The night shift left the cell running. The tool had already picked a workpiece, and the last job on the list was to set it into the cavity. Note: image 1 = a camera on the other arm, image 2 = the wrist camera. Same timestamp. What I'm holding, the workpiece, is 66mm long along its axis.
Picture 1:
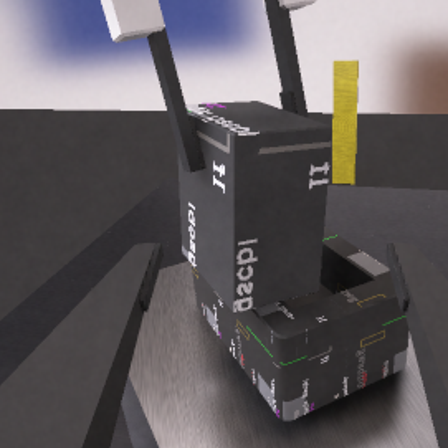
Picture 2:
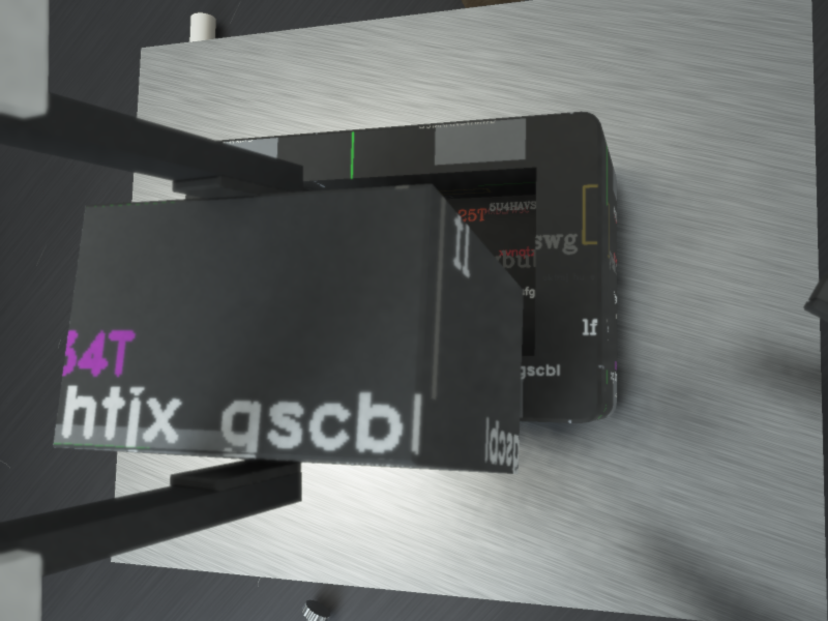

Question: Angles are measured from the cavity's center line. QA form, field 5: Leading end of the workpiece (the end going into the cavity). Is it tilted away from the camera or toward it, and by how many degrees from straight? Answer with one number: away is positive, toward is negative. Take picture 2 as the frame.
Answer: -2.1°
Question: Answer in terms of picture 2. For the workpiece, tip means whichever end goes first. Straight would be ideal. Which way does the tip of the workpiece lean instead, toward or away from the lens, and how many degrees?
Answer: Toward the lens, 2.1°
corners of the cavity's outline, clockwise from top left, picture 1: [230, 248], [301, 228], [375, 279], [292, 309]
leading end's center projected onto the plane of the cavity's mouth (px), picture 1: [246, 278]
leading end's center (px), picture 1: [246, 271]
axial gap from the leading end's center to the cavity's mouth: 3 mm
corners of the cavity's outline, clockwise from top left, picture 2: [283, 182], [536, 167], [534, 356], [277, 353]
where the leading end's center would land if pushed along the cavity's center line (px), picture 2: [395, 379]
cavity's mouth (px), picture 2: [401, 264]
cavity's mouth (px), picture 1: [297, 263]
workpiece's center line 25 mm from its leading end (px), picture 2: [345, 362]
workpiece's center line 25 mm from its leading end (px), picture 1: [246, 217]
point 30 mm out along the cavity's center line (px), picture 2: [350, 239]
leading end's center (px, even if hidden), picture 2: [390, 378]
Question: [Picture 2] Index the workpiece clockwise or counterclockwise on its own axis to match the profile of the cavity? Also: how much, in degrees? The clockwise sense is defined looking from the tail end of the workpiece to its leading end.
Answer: 0.0 degrees
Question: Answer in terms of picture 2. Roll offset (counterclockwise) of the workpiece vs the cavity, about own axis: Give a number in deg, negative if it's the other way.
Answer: 0.0
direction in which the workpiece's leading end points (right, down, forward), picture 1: [-0.03, 0.91, 0.42]
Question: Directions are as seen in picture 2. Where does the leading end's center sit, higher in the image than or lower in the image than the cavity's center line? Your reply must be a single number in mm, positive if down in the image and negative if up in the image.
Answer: 25
